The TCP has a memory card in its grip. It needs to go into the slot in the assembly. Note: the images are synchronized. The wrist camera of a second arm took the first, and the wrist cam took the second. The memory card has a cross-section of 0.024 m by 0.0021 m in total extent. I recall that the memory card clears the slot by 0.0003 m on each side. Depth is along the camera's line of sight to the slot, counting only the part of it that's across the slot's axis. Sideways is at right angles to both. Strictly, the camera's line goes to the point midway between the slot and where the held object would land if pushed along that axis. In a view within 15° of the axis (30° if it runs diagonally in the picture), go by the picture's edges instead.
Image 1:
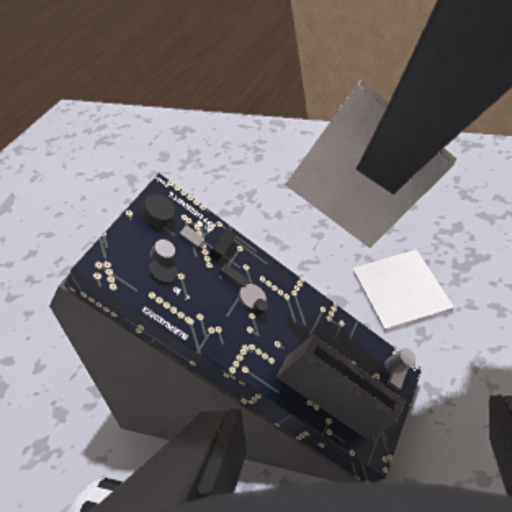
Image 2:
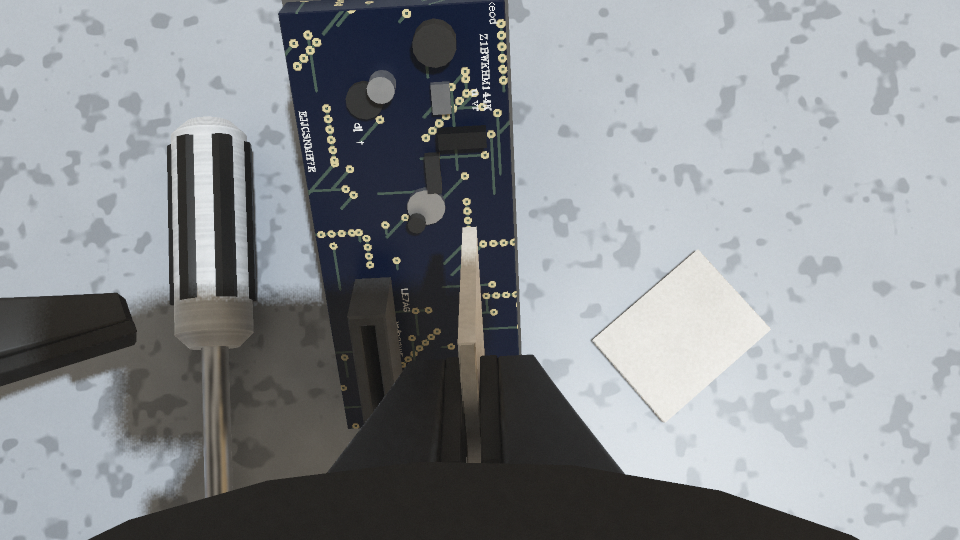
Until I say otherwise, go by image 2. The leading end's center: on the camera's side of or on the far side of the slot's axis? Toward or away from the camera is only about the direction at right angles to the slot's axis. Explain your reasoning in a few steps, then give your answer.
Image 2: leading end at (474, 295), slot at (375, 380)
Image 1: leading end at (329, 214), slot at (356, 378)
Let g be the gap along the axis, d the offset away from image 2's camera, and s the offset to the right in image 2
s ≈ 15.7 mm
In image 2 it looks -15.0 mm out along the axis: 0.61 g + 0.79 d - 0.06 s = -15.0
In image 1 it looks -34.4 mm across the axis (down is positive): 0.95 d - 0.3 s = -34.4
Solving: g = 17.4 mm, d = -31.3 mm
=> Camera's side
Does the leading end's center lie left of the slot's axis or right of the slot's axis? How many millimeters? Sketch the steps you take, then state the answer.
Leading end at (474, 295), slot at (375, 380)
Gap along the axis ≈ 17.3 mm
Pushed straight in, it lands at (473, 243)
Its miss has a component of 86.6 px right
Scale that way ≈ 5.53 px/mm
Offset = 86.6 / 5.53 = 15.7 mm
=> Right, 15.7 mm
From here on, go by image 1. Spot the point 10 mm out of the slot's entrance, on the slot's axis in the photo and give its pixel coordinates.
(380, 362)
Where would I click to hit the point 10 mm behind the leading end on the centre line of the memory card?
(351, 189)
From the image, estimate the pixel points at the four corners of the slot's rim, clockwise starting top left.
(318, 345), (397, 402), (394, 410), (314, 353)
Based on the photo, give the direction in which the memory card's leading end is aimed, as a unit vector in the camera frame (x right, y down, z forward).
[-0.53, 0.42, 0.74]
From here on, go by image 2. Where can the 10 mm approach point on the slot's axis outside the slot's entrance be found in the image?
(370, 414)
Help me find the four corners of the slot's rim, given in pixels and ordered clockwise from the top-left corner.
(360, 327), (374, 326), (388, 430), (375, 430)
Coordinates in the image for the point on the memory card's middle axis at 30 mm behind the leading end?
(472, 414)
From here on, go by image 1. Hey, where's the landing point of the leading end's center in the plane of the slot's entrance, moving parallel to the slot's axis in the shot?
(293, 253)
